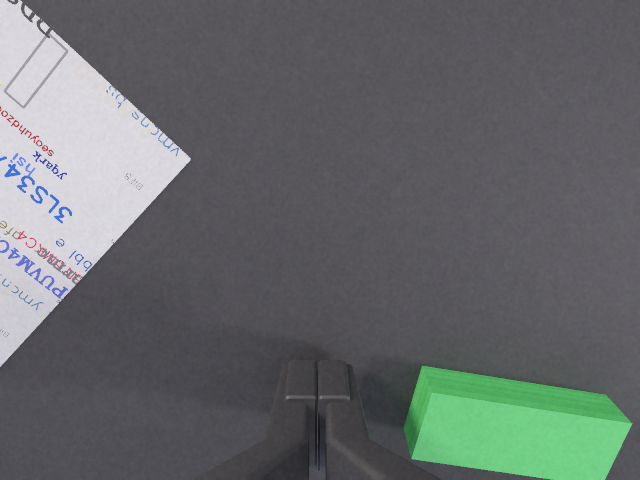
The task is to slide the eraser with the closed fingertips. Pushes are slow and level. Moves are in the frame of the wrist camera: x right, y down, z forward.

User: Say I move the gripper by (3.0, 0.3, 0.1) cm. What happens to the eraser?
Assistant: It slides along with almost no turn.
